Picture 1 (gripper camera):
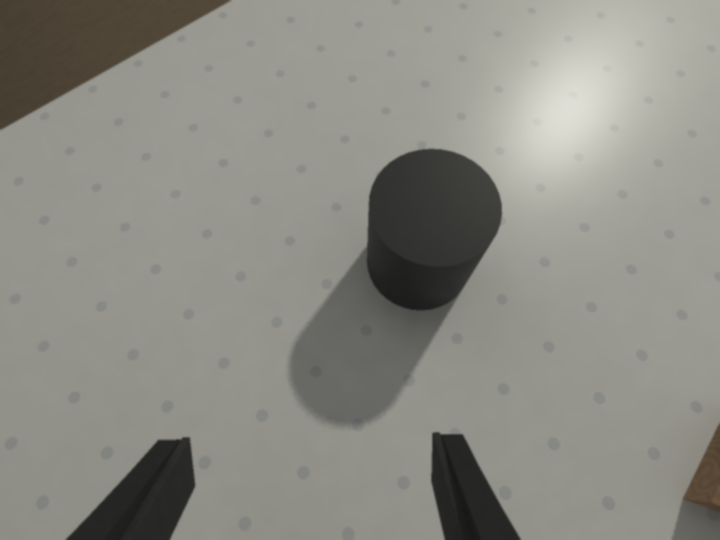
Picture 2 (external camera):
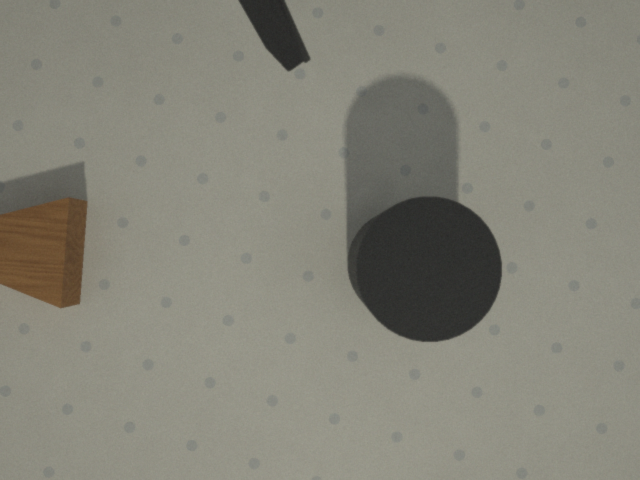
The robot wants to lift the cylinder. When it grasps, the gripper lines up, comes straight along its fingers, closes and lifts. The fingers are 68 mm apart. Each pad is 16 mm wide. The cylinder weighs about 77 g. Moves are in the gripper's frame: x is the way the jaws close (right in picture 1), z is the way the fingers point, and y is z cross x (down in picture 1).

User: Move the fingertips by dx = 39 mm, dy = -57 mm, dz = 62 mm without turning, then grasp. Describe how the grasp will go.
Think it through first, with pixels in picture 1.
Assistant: Open fingertips: [333, 227] and [510, 224]
Their height above the table: 33 mm
Way in: clear.
The fingers overlap it by 28 mm from their tips.
Width at the pads: 45 mm
Once gripped, the pads press on it head-on.
Weight: about 77 g
Center of mass: [425, 236]
The pads can hold that.
Answer: It's held firmly, and lifts cleanly.

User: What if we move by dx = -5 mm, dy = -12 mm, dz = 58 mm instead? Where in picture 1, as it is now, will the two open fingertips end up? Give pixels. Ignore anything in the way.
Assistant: [226, 342] and [397, 339]

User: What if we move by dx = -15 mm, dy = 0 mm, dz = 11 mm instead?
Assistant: [155, 440] and [376, 436]

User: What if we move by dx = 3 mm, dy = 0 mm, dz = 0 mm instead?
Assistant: [203, 461] and [441, 456]

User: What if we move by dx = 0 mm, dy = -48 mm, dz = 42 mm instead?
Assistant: [219, 263] and [415, 260]

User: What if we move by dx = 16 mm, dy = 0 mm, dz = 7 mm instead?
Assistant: [253, 446] and [480, 441]
